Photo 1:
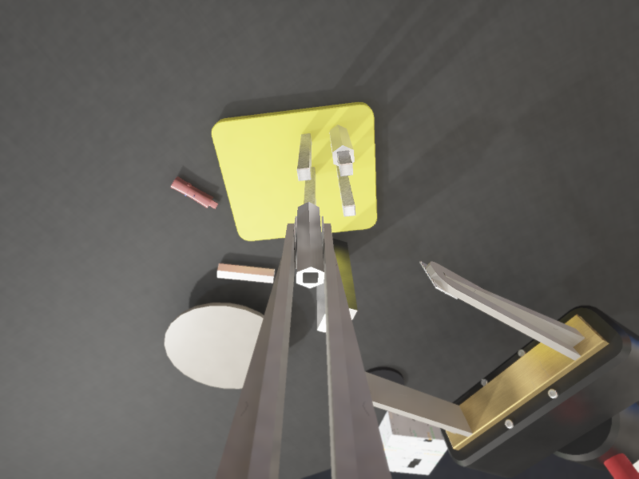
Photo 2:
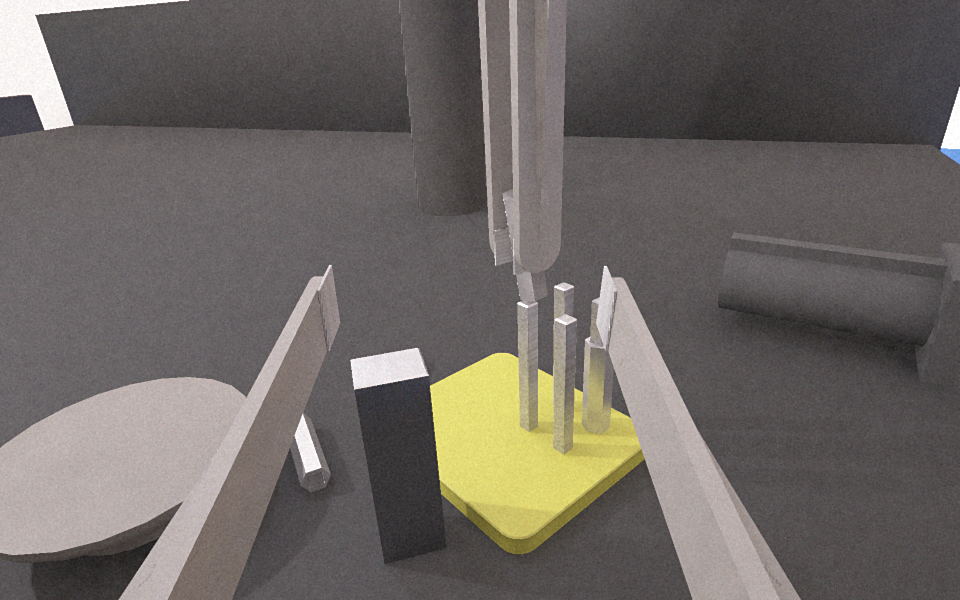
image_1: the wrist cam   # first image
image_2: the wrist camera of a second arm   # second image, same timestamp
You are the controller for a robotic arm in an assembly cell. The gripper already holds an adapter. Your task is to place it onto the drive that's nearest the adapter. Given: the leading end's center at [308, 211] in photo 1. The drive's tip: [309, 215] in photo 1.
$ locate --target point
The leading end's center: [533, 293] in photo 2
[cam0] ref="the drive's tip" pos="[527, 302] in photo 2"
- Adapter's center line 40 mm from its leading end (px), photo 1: [310, 268]
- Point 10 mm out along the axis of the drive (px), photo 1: [309, 224]
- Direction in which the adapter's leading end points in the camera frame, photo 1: [-0.04, -0.66, 0.75]
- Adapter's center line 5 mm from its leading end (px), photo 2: [531, 283]
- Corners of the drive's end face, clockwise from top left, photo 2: [518, 302], [527, 298], [536, 301], [527, 306]
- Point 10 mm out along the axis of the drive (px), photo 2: [527, 280]
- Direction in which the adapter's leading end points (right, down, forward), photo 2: [0.18, 0.82, 0.54]
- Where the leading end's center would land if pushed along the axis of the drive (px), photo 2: [533, 299]
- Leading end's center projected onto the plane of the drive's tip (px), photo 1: [308, 209]
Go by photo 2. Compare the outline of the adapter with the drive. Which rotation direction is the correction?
Counterclockwise
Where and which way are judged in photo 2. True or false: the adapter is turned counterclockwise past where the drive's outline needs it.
False
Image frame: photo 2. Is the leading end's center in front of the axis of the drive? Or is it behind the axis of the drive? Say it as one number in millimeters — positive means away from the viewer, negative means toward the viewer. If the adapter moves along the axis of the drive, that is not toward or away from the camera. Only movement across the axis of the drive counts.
2.7
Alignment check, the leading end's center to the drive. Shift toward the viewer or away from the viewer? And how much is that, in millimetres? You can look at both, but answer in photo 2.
Toward, 2.7 mm
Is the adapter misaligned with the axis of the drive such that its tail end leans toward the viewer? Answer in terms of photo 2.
Yes
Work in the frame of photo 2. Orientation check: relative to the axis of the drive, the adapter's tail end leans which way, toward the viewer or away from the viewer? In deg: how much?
Toward, 8 degrees
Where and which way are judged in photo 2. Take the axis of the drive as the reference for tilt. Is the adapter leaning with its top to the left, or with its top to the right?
Top to the left
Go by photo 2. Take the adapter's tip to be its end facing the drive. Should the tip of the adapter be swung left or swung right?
It should be swung left.
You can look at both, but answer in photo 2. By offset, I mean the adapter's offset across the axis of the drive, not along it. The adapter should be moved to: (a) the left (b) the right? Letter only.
a
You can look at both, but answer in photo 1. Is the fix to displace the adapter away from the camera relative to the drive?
Yes
